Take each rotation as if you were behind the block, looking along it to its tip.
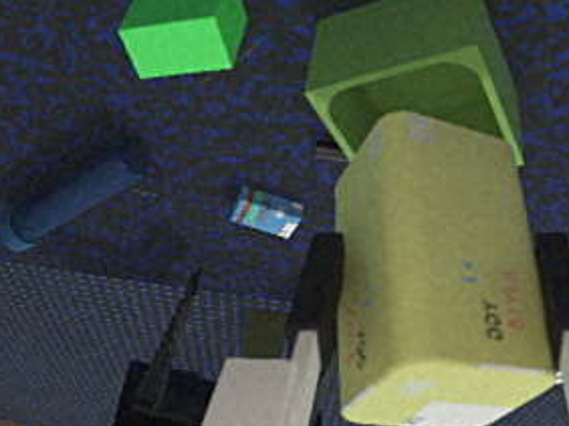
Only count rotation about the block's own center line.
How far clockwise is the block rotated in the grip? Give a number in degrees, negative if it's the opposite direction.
29
